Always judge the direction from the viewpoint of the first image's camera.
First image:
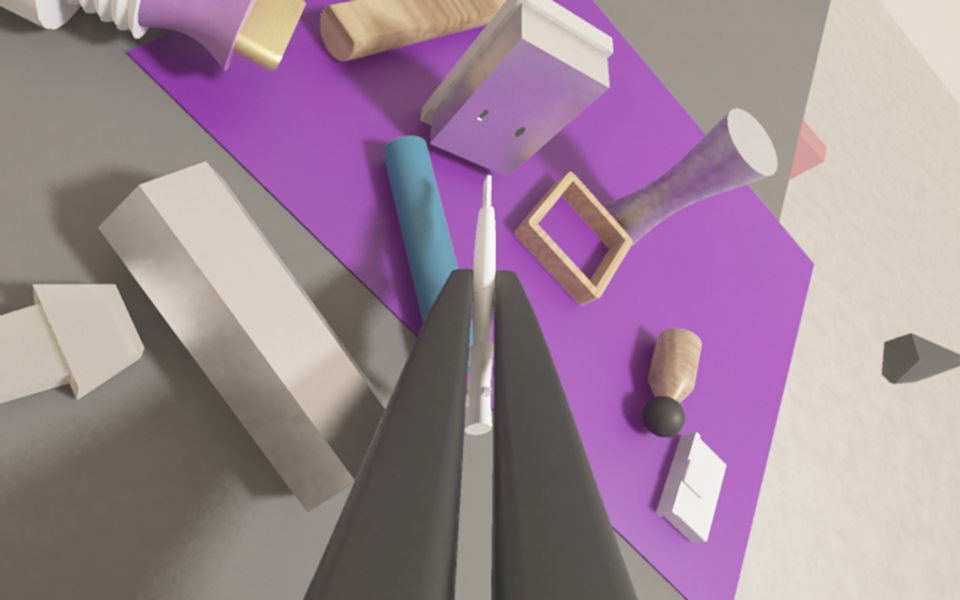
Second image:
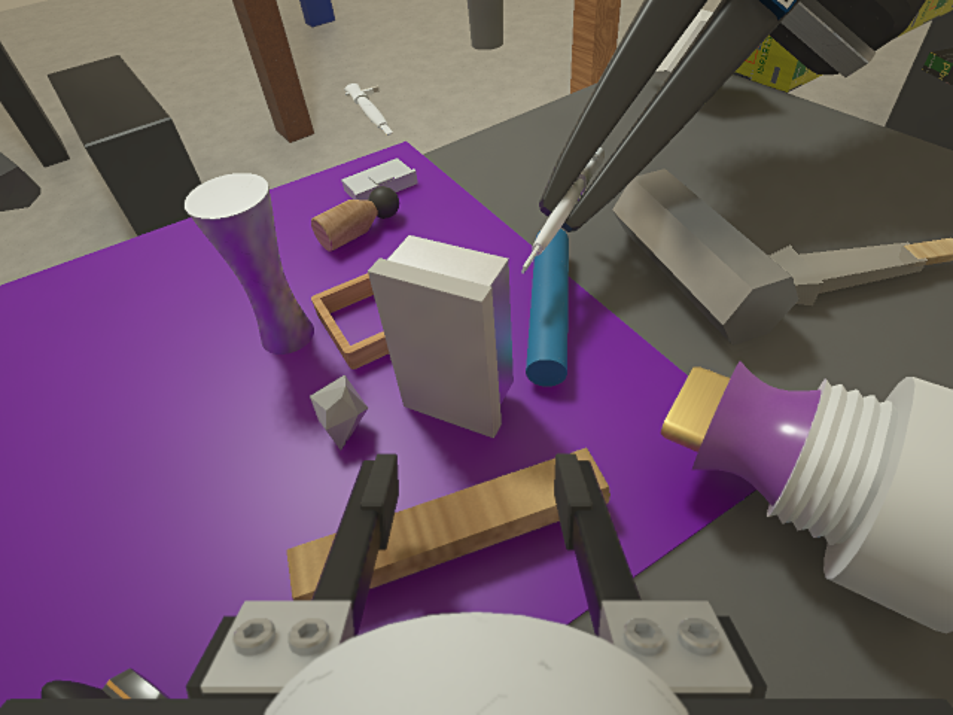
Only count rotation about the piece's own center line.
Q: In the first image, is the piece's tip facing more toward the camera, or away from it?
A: away
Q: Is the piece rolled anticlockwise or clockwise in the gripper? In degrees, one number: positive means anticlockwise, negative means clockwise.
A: -16
